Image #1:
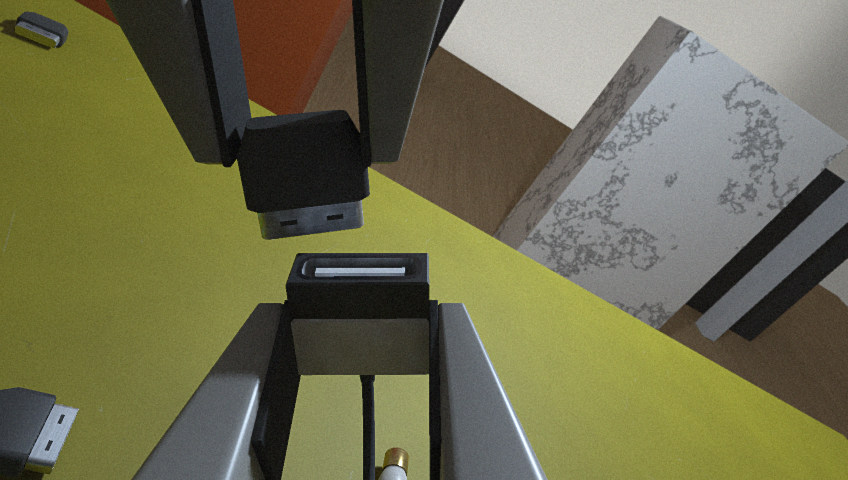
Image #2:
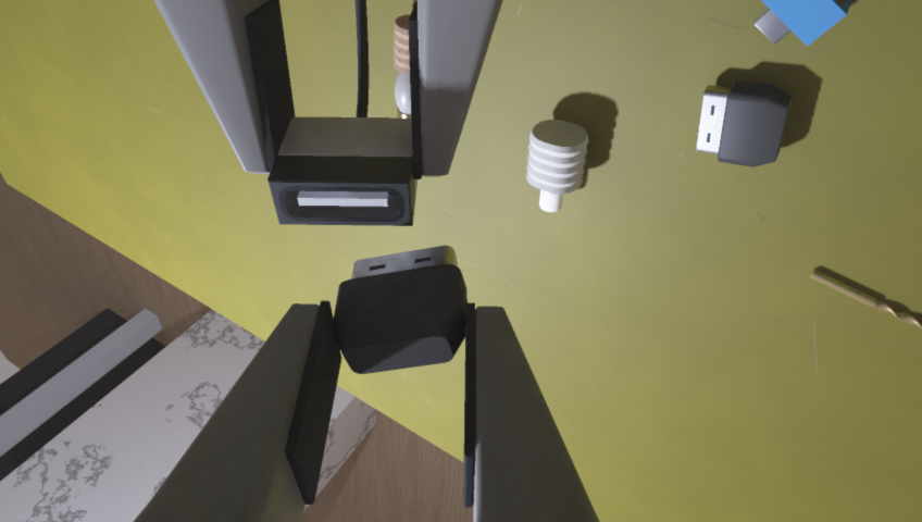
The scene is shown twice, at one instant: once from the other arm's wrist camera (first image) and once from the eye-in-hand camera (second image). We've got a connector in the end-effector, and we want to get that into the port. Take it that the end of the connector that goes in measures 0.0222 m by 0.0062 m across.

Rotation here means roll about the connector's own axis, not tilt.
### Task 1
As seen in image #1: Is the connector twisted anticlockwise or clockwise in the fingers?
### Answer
Anticlockwise

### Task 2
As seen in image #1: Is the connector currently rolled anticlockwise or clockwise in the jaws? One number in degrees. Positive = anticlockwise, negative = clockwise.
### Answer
12.5

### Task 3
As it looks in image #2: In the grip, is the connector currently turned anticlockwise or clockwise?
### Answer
Anticlockwise

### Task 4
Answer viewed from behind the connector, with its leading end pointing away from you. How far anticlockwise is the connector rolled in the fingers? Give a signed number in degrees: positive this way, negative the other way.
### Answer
12.5
